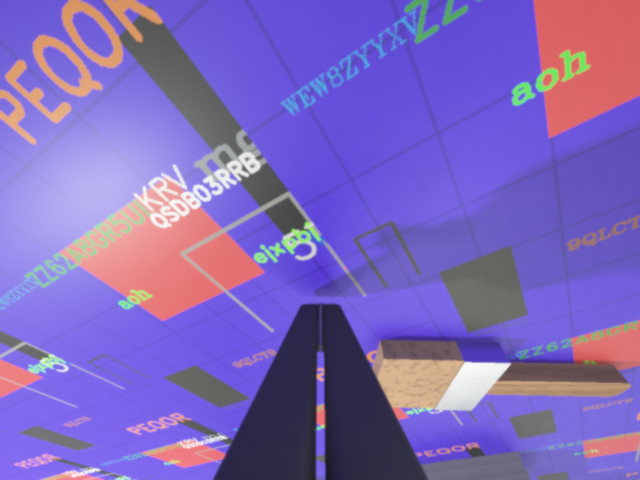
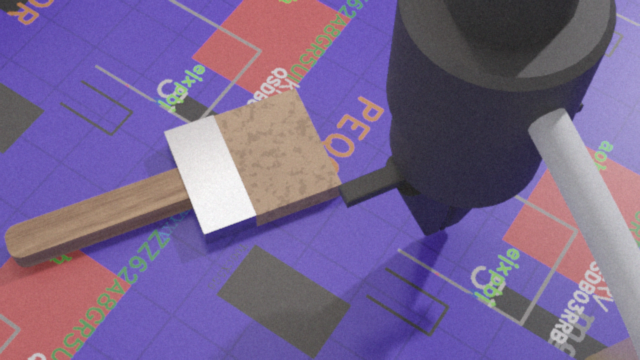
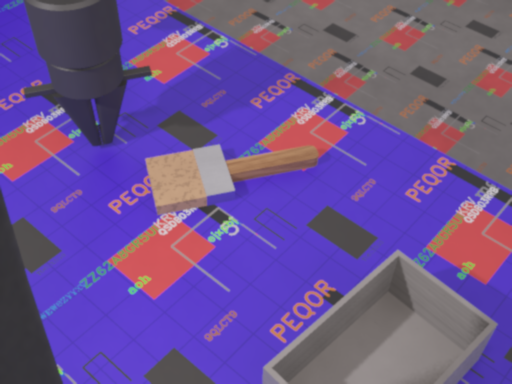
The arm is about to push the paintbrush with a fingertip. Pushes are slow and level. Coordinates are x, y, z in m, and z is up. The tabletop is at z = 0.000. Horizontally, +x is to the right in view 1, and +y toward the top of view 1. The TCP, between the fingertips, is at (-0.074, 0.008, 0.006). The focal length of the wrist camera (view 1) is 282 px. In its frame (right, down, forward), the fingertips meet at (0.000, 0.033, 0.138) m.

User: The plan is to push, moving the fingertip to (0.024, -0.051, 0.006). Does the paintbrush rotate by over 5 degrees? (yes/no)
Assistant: no

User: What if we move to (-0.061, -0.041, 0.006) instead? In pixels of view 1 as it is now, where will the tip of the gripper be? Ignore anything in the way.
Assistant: (340, 360)
